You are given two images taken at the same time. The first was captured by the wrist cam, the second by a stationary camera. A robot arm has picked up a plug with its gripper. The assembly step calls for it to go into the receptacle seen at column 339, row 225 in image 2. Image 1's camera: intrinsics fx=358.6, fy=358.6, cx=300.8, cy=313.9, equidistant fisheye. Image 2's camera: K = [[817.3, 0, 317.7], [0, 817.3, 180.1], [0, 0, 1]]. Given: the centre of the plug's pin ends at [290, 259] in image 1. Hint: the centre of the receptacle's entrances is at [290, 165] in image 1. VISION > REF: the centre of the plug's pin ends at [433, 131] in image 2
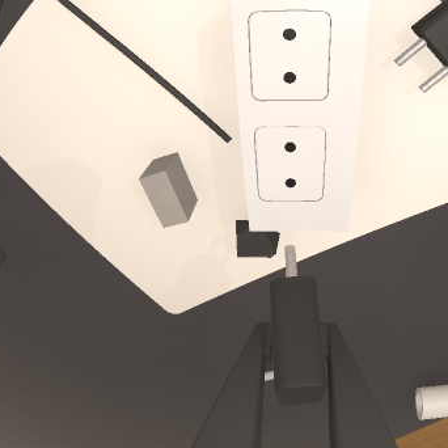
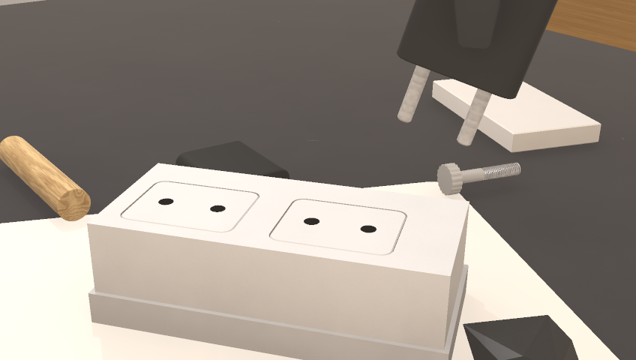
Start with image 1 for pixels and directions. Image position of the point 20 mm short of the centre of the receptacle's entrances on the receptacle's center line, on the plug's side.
[289, 186]
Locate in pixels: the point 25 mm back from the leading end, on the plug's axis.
[294, 311]
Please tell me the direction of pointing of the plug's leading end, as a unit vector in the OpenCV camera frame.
[-0.08, -0.91, 0.40]
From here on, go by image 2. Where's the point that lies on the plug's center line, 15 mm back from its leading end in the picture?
[451, 85]
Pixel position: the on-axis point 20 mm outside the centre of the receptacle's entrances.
[341, 168]
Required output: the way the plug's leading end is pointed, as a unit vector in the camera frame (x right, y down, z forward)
[-0.30, 0.87, 0.38]
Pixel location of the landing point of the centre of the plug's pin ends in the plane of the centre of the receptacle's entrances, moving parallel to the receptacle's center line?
[425, 236]
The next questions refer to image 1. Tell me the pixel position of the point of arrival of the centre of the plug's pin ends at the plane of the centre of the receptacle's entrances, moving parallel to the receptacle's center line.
[291, 214]
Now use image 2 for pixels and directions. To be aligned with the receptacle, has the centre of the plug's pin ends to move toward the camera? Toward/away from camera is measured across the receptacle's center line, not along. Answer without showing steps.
No
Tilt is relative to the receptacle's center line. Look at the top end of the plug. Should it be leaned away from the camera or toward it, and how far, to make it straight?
Toward the camera, 2 degrees
